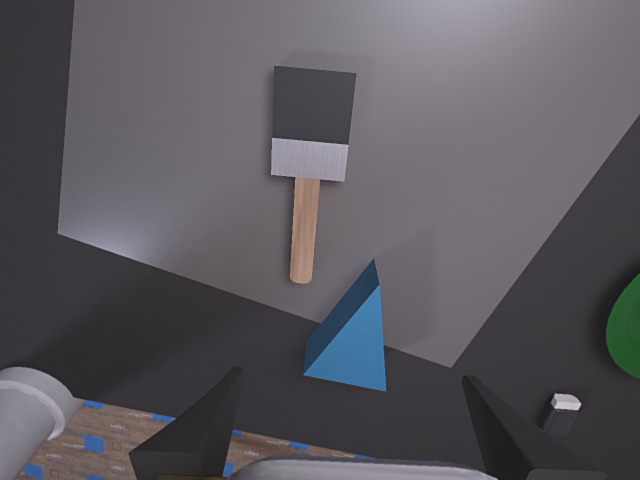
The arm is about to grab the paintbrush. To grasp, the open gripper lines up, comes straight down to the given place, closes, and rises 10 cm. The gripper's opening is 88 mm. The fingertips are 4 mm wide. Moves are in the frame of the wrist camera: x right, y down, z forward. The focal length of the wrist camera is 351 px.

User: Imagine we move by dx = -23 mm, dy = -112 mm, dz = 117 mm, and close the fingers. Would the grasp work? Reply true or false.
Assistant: true
